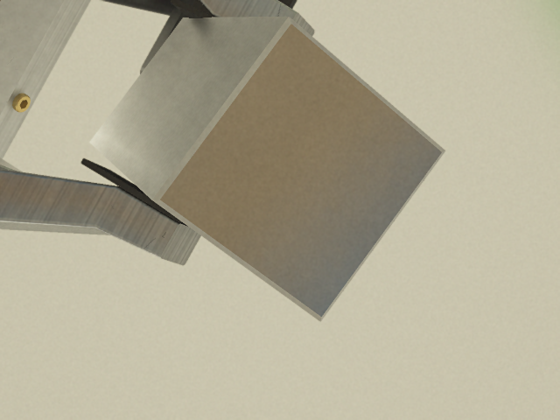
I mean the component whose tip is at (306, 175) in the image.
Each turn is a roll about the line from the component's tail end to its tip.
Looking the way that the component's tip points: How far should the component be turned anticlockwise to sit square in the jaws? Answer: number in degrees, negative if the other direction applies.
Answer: -7.8

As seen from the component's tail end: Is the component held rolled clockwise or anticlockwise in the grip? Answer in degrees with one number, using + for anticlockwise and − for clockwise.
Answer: 7.8
